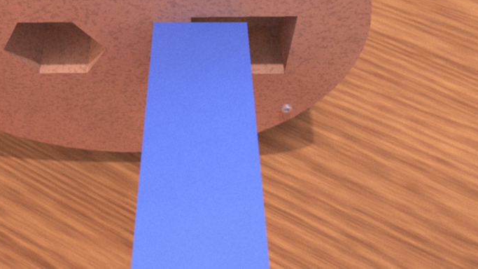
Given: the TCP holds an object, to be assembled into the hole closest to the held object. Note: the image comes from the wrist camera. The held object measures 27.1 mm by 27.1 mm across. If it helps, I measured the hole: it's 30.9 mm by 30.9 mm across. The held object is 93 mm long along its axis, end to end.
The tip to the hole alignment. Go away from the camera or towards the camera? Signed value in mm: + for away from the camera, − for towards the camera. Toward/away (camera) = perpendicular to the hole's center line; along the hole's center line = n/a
1
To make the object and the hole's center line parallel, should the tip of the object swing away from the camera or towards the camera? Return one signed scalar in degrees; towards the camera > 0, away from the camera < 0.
14
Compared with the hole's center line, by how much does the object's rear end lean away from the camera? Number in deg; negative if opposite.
-14
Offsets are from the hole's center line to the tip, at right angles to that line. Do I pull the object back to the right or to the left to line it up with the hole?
right
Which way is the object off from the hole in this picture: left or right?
left
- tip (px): (200, 56)
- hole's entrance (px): (240, 47)
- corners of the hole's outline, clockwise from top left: (190, 17), (297, 16), (284, 73), (191, 74)
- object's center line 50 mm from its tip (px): (200, 194)
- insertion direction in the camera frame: [-0.01, -0.85, 0.53]
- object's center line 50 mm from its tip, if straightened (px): (202, 215)
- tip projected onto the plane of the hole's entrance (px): (200, 47)
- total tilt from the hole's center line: 14 deg
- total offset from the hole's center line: 13 mm
